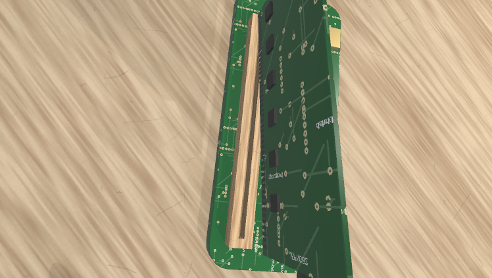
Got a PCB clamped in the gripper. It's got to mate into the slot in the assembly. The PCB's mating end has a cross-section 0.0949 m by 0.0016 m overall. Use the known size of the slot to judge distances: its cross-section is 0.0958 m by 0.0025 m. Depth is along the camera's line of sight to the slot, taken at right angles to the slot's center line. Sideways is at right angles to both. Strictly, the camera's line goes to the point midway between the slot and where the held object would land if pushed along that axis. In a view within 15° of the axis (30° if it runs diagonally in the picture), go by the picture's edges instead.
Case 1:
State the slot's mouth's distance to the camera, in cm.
12.2 cm
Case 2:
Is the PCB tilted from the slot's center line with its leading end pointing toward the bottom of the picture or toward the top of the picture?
down
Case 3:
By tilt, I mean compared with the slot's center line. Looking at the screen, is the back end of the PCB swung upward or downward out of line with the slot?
upward
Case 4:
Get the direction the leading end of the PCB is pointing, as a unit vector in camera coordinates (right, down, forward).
[-0.22, 0.25, 0.94]
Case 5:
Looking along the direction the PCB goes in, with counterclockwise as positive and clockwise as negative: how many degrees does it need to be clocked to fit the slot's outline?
-4°
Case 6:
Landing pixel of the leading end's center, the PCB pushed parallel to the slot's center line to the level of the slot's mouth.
[250, 126]
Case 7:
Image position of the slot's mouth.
[252, 122]
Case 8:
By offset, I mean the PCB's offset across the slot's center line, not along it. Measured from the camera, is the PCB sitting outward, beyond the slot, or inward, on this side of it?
Inward
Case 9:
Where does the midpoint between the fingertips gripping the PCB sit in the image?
[313, 128]
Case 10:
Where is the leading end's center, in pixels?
[261, 121]
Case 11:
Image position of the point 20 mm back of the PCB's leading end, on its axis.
[285, 103]
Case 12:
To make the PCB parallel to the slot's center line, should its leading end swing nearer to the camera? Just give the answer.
no
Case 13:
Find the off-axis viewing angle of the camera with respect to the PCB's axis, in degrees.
27
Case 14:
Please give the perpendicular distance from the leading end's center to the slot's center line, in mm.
2
